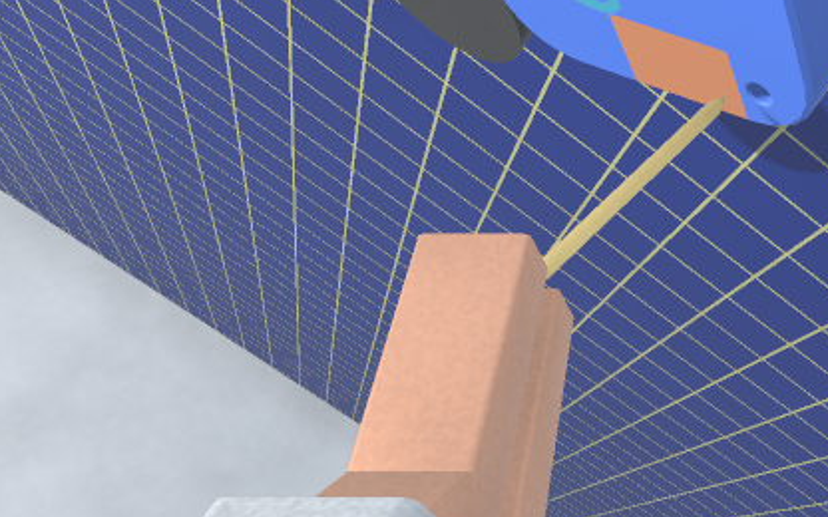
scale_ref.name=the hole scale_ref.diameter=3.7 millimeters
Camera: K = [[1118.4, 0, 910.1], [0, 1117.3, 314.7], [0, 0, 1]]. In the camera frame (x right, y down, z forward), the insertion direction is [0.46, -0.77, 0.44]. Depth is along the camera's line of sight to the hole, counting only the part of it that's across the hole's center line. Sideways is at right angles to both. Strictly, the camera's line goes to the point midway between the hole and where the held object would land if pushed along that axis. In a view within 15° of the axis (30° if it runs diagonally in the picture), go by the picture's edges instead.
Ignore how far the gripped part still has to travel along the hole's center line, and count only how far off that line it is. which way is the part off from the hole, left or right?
left
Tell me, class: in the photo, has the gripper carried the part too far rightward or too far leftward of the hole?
It has carried it too far leftward.
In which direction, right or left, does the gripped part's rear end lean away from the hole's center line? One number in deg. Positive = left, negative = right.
6
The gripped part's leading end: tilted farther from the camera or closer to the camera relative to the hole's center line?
Farther
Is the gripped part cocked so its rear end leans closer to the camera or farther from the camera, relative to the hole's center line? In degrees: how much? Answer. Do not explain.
7 deg closer
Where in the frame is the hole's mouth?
(759, 94)
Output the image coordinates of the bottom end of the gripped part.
(726, 95)
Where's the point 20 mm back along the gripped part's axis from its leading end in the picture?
(632, 185)
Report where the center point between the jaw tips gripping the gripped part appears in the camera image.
(500, 279)
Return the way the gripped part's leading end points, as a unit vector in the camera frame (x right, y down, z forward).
[0.49, -0.67, 0.56]
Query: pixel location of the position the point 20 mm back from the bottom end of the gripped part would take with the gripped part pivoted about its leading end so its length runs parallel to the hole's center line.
(642, 203)
